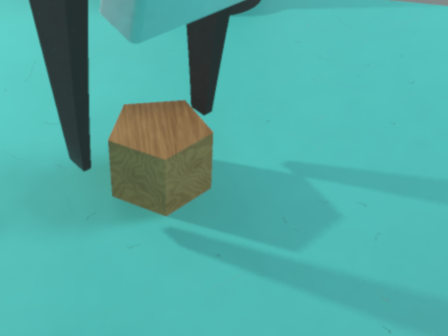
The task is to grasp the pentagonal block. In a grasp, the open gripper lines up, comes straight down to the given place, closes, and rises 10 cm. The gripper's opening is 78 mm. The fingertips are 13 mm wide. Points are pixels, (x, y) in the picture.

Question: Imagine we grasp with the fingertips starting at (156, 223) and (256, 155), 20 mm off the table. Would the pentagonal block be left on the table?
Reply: Yes
